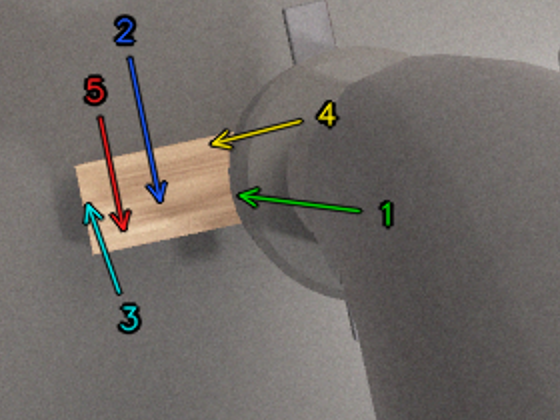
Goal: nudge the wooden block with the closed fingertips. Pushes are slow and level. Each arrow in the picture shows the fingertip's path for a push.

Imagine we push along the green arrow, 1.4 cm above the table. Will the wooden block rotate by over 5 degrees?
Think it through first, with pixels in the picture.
The push goes from [359, 211] to [240, 195].
In the picture, it goes mostly left.
The center of mass is at [175, 189].
The push's line passes through the center of mass.
Pushing left, through the center of mass, slides it with almost no turn.
Answer: No.
